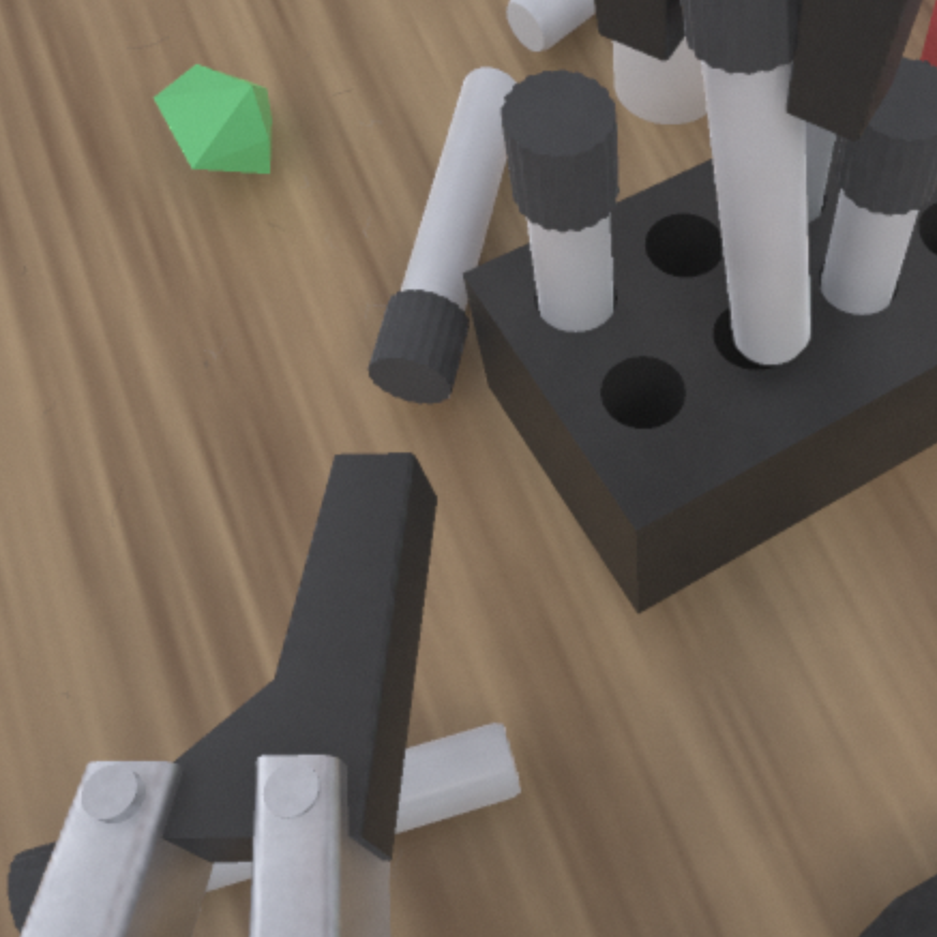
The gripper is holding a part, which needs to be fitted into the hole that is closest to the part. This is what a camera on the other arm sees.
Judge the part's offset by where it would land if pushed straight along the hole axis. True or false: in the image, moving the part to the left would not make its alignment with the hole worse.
True
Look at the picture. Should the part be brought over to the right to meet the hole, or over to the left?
left
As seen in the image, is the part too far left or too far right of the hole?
Too far right
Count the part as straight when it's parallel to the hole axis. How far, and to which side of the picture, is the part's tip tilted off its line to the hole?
8° to the right
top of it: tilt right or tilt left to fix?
right
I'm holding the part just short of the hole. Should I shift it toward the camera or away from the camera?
I should shift it away from the camera.
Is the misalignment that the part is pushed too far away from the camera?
No
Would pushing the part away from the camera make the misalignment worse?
No
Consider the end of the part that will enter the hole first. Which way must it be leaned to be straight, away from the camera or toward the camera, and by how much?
Away from the camera, 3°
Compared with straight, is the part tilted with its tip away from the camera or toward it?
It's tilted with its tip toward the camera.
